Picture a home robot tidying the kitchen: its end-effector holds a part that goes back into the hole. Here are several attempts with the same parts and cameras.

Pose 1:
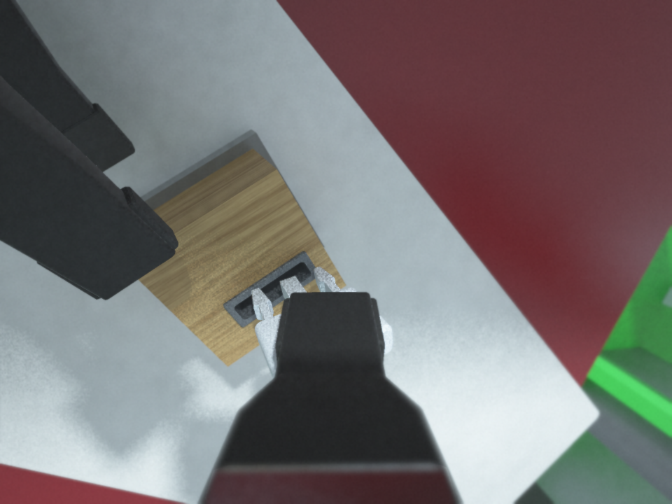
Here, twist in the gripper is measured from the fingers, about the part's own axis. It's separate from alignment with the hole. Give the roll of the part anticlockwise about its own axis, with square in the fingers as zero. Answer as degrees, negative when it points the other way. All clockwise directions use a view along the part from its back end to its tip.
+8

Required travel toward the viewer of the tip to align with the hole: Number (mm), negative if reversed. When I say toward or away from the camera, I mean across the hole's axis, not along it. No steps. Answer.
-0.9

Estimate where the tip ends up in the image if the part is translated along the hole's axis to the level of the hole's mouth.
(286, 281)

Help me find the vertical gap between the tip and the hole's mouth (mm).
2.7 mm

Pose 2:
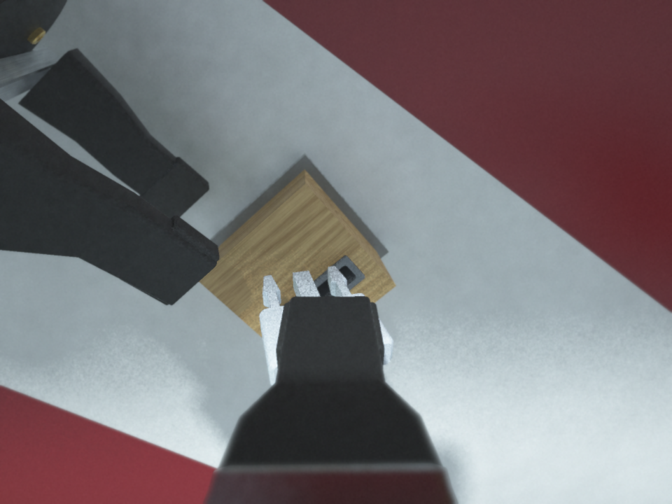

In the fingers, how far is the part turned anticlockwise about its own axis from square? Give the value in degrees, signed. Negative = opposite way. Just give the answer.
0

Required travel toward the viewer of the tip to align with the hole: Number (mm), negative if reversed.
-9.9

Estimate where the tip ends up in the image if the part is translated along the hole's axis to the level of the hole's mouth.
(300, 269)

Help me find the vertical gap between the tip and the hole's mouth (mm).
7.8 mm

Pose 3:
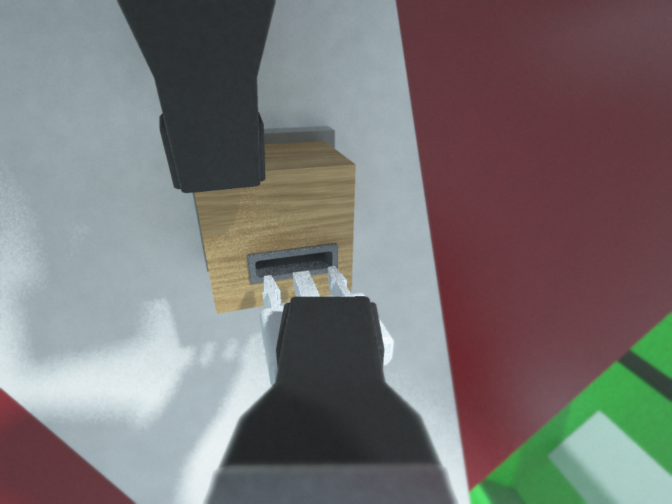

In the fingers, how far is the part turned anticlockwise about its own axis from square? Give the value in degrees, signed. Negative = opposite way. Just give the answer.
0

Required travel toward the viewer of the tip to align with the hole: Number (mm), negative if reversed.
0.0

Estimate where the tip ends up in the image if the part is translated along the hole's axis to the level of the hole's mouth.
(295, 264)

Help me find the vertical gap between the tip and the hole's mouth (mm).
9.2 mm

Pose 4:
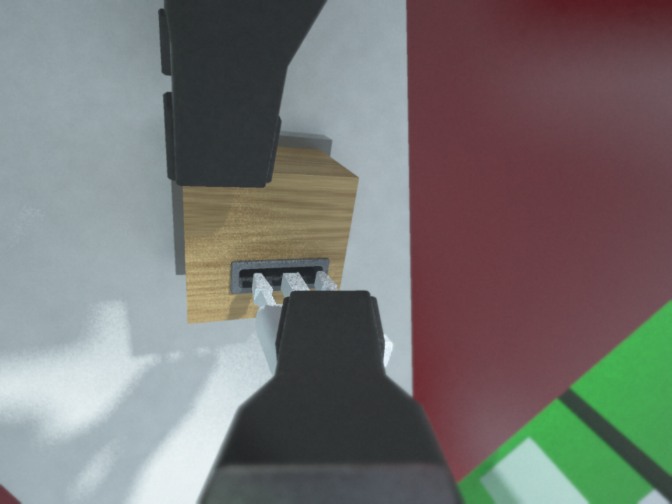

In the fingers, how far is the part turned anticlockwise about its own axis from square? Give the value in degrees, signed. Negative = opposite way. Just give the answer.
-11

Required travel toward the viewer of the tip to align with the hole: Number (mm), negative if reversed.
+1.7

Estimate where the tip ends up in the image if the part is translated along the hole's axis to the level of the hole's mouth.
(288, 278)

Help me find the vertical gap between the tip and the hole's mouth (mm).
0.9 mm

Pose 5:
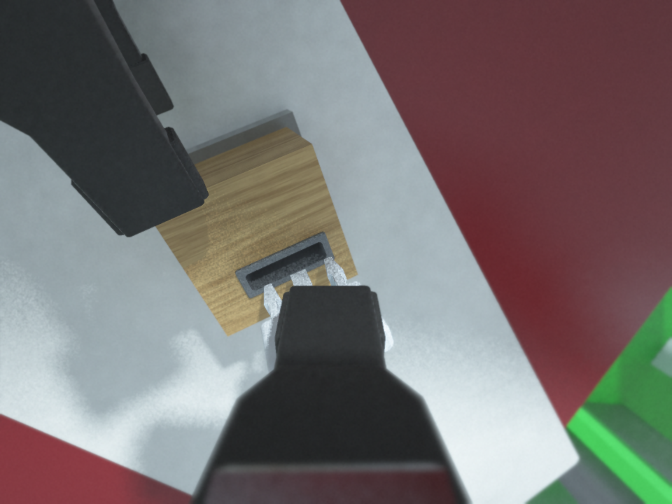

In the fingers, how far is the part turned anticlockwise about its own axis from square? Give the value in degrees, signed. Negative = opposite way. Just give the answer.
+19

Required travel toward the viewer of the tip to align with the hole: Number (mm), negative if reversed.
+3.9

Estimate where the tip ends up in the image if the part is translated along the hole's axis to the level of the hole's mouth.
(298, 272)

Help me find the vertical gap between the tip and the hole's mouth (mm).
3.6 mm

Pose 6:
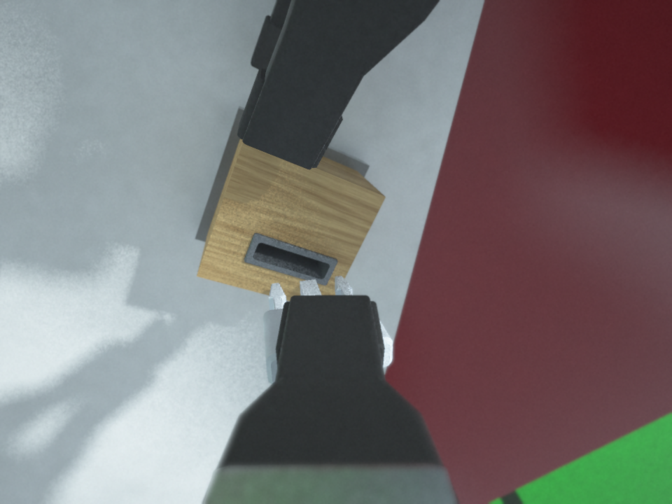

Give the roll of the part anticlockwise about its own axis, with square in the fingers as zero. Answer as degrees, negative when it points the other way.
0

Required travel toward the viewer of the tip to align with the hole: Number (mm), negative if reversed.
+4.8

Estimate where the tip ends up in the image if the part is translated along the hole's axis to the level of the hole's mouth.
(303, 271)

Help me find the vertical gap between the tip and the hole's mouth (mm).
10.7 mm

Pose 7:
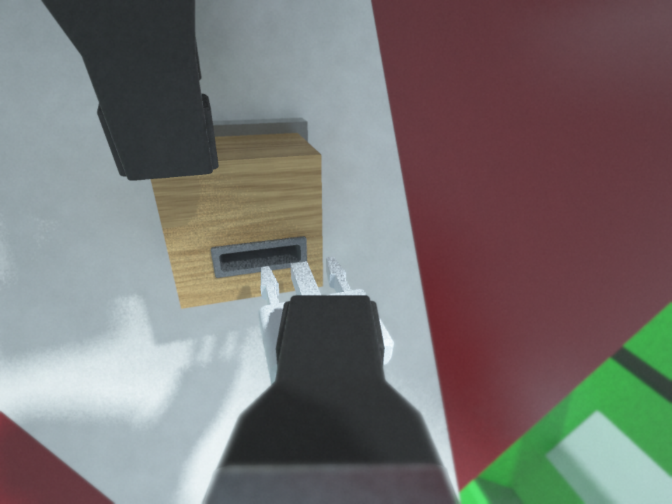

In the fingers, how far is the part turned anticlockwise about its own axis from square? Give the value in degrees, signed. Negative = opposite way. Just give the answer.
0

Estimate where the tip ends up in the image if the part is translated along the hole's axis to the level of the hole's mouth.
(292, 253)

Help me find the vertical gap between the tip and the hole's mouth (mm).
10.5 mm
